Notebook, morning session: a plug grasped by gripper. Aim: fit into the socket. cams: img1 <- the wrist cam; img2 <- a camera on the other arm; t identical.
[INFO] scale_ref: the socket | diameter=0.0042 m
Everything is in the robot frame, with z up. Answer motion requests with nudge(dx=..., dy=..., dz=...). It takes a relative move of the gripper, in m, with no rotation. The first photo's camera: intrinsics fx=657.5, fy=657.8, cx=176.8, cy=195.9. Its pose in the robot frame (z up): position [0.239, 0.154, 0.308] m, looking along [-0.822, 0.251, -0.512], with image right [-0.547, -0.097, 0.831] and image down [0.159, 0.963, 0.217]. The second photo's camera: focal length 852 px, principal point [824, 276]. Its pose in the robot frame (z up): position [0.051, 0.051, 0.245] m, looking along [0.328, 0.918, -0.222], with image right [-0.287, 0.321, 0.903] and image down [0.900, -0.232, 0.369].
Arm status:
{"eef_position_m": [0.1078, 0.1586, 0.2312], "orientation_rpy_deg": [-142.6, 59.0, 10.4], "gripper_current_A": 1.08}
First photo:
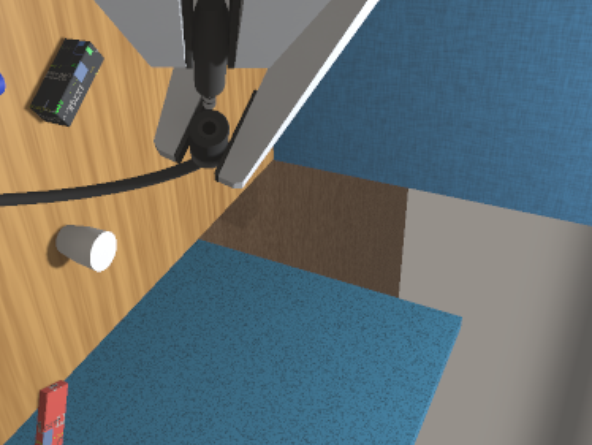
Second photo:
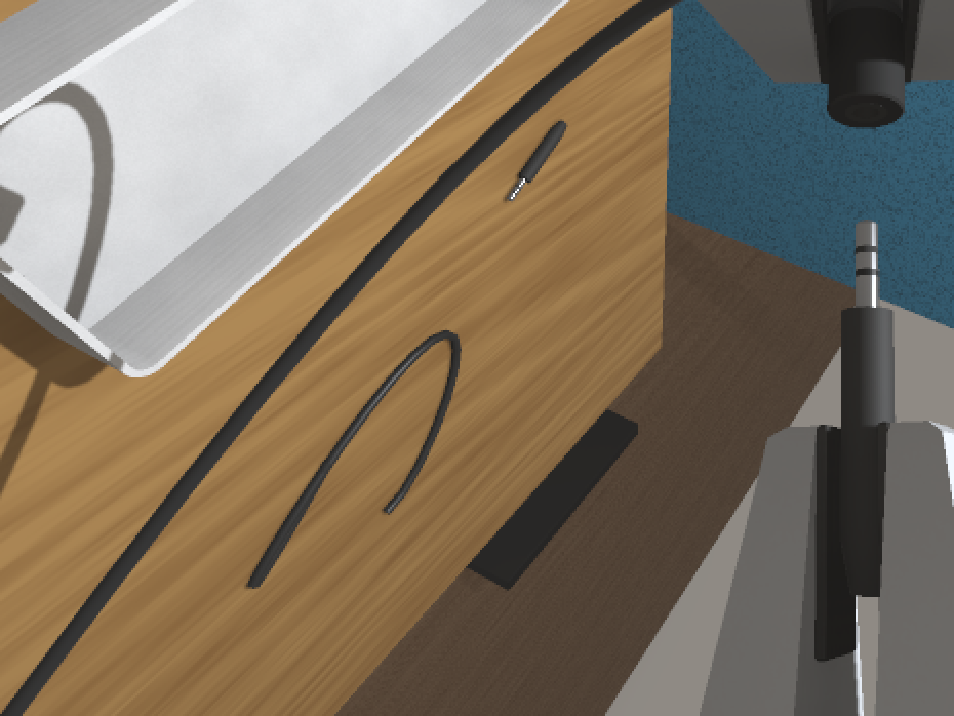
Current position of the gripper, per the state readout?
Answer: [0.1078, 0.1586, 0.2312]
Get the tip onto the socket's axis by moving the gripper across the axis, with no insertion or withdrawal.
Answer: nudge(dx=0.0000, dy=0.0001, dz=0.0000)
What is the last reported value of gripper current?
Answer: 1.08 A
